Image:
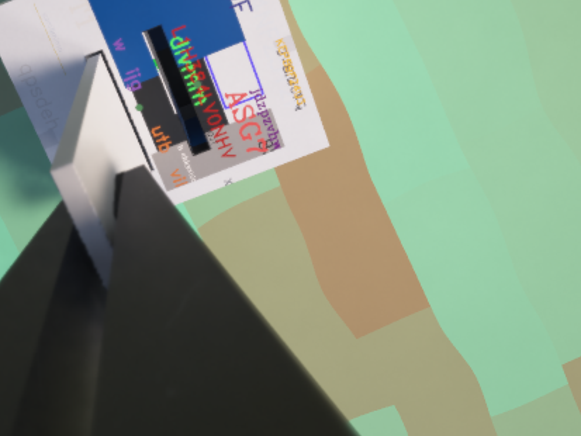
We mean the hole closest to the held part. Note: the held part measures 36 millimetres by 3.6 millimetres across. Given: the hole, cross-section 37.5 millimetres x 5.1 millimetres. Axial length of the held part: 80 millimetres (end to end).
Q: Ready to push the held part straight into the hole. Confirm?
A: Yes. It's lined up and straight, so push it straight in.
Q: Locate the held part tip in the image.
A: (119, 115)
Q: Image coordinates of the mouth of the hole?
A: (119, 114)
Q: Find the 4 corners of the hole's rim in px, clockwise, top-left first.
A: (84, 56), (101, 49), (153, 170), (137, 176)
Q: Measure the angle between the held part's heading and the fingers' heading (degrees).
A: 0.0
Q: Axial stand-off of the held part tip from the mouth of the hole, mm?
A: 0.5 mm
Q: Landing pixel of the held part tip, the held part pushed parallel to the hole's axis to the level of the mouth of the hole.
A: (119, 114)
